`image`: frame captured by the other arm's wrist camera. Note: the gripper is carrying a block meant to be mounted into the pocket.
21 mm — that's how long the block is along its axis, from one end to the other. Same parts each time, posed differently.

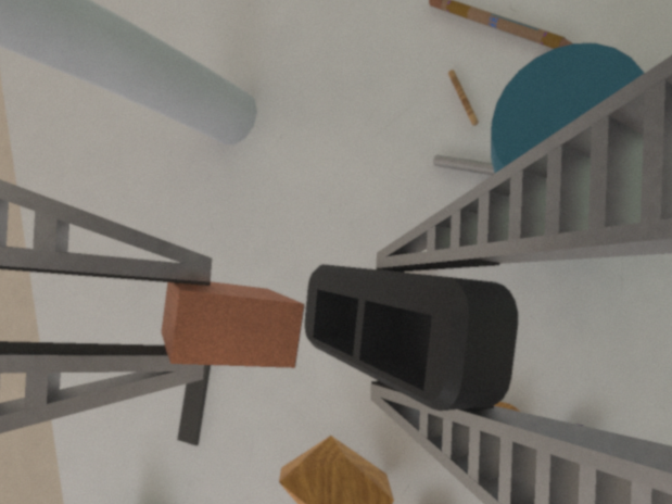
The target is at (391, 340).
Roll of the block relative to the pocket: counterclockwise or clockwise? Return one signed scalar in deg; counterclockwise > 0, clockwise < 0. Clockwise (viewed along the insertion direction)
-1
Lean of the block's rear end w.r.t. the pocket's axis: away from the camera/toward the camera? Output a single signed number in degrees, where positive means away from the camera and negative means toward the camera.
+1
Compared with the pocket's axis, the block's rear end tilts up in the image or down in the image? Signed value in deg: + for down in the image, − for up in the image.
-3
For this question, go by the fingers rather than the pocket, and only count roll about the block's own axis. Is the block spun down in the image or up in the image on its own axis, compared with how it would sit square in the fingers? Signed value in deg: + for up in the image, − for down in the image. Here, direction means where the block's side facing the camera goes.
-2
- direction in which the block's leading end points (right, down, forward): [0.85, 0.11, 0.52]

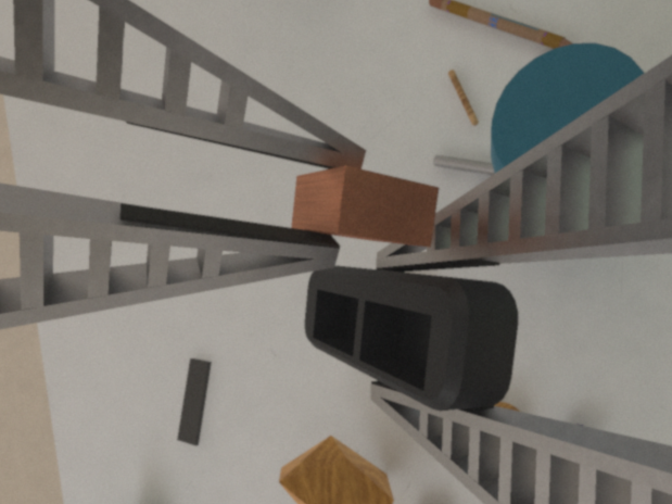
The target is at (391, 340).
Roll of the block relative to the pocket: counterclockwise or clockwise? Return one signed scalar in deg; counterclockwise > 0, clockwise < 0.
-3
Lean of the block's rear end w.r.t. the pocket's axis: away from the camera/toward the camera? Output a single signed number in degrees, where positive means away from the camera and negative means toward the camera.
0
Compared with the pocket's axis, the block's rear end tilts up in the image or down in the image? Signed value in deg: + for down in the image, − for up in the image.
0
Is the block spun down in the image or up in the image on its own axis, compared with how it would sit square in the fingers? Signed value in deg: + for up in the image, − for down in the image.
+20
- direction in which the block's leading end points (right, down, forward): [0.85, 0.05, 0.53]

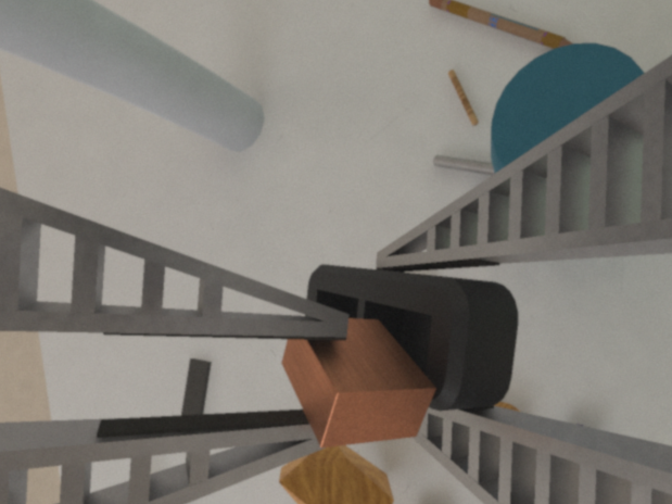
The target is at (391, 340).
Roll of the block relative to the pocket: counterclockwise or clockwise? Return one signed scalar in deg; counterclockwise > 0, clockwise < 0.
-22
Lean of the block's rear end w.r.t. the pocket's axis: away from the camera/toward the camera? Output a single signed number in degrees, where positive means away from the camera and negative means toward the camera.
-1
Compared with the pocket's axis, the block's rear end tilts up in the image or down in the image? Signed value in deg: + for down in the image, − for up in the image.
0
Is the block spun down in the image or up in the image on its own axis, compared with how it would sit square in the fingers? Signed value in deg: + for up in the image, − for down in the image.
-22
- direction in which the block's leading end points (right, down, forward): [0.83, 0.06, 0.55]

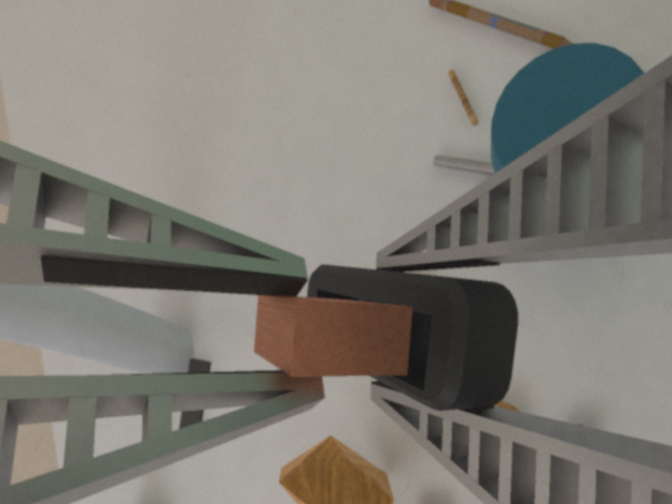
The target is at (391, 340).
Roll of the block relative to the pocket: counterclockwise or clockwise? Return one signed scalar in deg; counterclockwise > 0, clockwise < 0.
+3
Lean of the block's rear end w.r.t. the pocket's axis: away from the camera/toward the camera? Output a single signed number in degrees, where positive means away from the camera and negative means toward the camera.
+2
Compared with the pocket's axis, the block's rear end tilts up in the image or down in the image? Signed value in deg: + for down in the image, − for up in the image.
-1
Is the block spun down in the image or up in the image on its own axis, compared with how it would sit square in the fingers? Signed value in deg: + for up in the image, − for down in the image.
-30
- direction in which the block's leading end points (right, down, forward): [0.87, 0.06, 0.50]

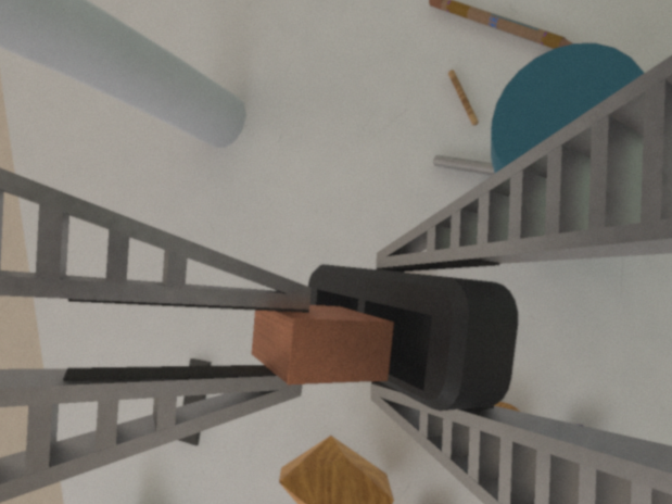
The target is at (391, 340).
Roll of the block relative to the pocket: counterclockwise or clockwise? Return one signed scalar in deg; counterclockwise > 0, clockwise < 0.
0
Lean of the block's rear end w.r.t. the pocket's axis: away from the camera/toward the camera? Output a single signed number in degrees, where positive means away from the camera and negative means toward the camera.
0
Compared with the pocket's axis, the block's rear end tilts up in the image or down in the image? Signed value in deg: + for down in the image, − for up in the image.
0
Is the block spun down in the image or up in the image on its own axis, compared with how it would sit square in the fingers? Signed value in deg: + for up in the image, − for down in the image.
0
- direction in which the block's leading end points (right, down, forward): [0.85, 0.05, 0.53]

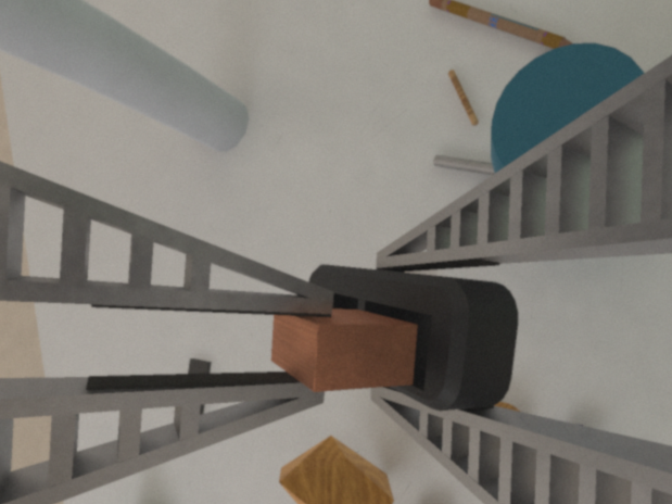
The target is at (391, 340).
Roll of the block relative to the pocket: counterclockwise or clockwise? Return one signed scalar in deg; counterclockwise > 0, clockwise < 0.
+1
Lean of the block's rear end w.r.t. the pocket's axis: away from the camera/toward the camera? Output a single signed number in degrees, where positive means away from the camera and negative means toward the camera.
0
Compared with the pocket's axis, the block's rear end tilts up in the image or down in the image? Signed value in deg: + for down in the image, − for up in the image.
+1
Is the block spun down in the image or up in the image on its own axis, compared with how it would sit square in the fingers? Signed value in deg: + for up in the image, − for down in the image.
0
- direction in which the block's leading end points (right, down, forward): [0.85, 0.03, 0.53]

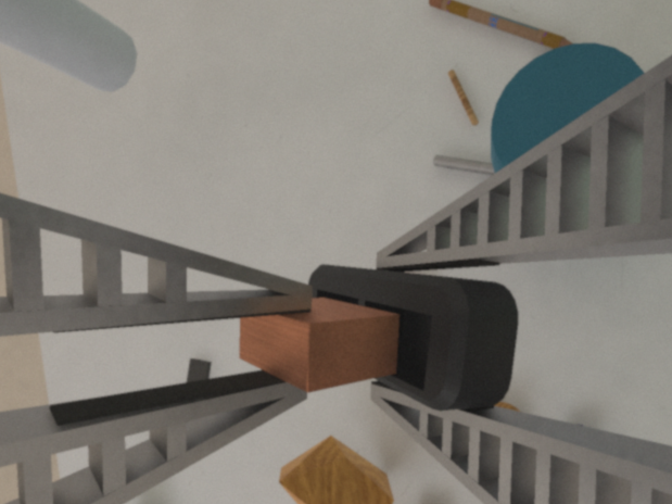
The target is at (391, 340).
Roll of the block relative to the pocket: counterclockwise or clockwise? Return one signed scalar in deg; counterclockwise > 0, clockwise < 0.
-1
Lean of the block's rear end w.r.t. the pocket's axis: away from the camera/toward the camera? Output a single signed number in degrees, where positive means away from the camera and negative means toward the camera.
-11
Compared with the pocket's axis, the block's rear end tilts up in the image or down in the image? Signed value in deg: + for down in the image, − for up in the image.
+7
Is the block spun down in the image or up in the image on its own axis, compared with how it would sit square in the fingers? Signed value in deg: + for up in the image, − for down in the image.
+2
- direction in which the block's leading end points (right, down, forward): [0.72, -0.06, 0.69]

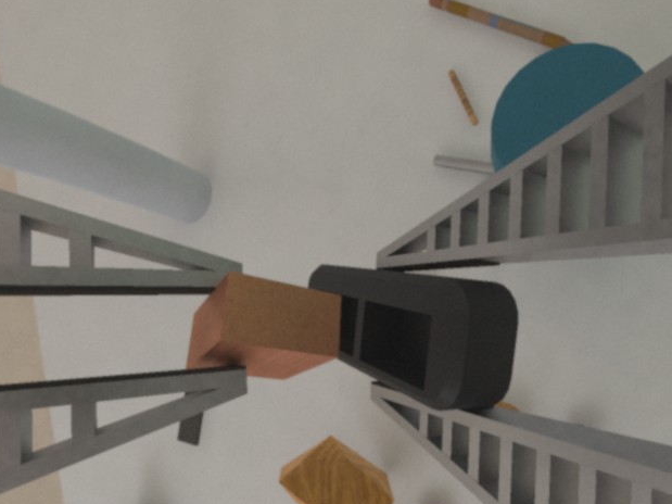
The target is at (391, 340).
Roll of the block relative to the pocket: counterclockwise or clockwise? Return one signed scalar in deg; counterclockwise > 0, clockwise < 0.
+23
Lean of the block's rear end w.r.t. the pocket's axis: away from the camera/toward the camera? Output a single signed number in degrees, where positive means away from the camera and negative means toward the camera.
-2
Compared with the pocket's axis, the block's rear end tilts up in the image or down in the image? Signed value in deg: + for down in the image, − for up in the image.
-8
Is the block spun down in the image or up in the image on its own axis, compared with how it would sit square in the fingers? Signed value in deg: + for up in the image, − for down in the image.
+11
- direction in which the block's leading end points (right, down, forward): [0.82, 0.19, 0.54]
